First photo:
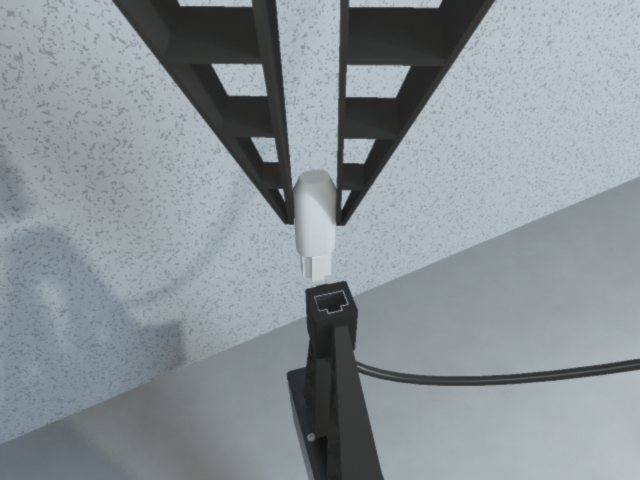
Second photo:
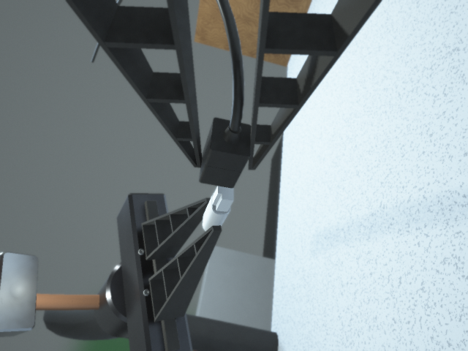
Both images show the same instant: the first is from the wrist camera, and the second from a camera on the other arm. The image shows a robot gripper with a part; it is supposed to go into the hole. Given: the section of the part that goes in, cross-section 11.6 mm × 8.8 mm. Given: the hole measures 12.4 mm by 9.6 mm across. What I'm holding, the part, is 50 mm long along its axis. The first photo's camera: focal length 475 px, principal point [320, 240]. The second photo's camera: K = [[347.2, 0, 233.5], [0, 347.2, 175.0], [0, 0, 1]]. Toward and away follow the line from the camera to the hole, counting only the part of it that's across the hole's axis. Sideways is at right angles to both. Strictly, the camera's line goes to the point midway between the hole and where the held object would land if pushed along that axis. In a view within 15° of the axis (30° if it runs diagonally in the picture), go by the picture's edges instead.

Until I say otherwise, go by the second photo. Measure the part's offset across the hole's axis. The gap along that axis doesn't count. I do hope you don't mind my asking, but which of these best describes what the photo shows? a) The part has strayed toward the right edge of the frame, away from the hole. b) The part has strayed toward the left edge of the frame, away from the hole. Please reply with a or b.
a

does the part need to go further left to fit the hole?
yes

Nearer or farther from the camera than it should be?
nearer

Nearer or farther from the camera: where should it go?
farther

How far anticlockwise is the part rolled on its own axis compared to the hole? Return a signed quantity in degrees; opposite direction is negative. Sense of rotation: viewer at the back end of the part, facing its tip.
-4

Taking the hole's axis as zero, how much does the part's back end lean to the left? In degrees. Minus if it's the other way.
0
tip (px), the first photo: [315, 271]
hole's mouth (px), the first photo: [331, 300]
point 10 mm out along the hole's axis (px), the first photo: [331, 285]
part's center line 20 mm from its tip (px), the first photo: [315, 237]
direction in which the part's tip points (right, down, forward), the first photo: [0.00, 0.70, 0.71]
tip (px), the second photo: [227, 190]
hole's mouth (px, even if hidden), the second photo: [217, 170]
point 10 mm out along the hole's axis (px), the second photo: [213, 179]
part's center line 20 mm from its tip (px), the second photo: [219, 206]
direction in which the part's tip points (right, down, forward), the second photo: [0.26, -0.50, -0.83]
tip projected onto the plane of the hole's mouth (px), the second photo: [232, 180]
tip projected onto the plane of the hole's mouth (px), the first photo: [316, 288]

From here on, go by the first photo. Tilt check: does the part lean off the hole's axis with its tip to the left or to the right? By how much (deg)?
1 degree left
